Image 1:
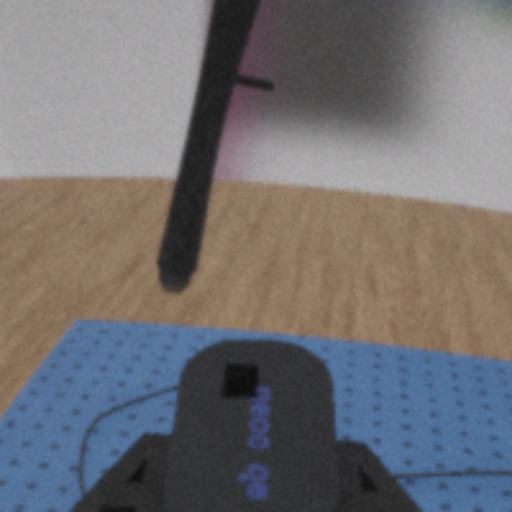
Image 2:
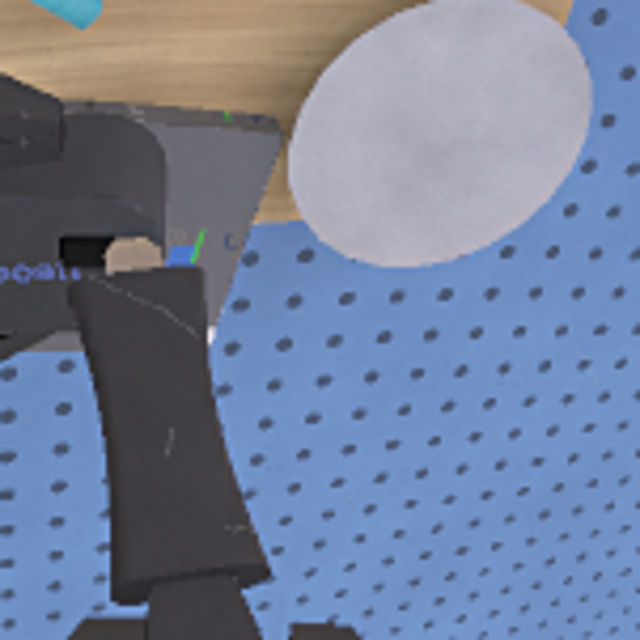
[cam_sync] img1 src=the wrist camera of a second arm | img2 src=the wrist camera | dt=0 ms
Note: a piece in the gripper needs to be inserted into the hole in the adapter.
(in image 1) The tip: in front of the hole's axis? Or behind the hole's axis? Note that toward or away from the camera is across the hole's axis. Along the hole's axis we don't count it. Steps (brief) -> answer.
Image 1: tip at [173, 287], hole at [239, 380]
Image 2: tip at [129, 246], hole at [87, 252]
Let g be the gap along the axis, d the offset away from image 1's camera, and s the offset to the right in image 1
s ≈ -7.3 mm
In image 1 it looks 10.2 mm out along the axis: 0.7 g + 0.71 d + 0.04 s = 10.2
In image 2 it looks 3.6 mm across the axis (right is positive): 0.98 d + 0.21 s = 3.6
Solving: g = 9.7 mm, d = 5.2 mm
Final answer: behind
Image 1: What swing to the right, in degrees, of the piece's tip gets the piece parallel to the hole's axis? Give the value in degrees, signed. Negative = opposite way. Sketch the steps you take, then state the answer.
Tip at [173, 287]
30 mm back along its center line: [233, 18]
If it were straight, that would be at [167, 22]
The difference has a component of 65.6 px to the right
At about 11.43 px/mm, that's 65.6 / 11.43 = 5.7 mm
Its tail end leans asin(5.7 / 30) = 11° that way, so its tip points to the left
Final answer: 11
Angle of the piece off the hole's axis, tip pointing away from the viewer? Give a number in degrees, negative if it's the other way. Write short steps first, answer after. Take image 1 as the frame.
If it were straight, the piece would be seen about 52° from end-on
It's seen about 60° from end-on
Its tail end leans 60 - 52 = 8° away from the viewer, so its tip points toward the viewer
Final answer: -8
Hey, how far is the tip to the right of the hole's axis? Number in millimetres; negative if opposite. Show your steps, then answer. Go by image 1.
Tip at [173, 287], hole at [239, 380]
Gap along the axis ≈ 9.6 mm
Pushed straight in, it lands at [177, 351]
Its miss has a component of 62.3 px to the left
Scale that way ≈ 8.56 px/mm
Offset = 62.3 / 8.56 = 7.3 mm
Final answer: -7.3
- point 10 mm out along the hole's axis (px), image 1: [241, 313]
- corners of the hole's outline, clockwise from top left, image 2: [58, 236], [115, 235], [115, 267], [61, 269]
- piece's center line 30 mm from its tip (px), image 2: [180, 531]
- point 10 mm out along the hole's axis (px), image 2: [81, 315]
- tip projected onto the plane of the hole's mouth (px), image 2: [133, 187]
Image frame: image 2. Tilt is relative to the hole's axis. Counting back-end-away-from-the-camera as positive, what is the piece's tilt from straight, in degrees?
10 degrees
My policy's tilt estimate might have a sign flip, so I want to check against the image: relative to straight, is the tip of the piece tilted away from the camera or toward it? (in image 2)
The tip is tilted toward the camera.
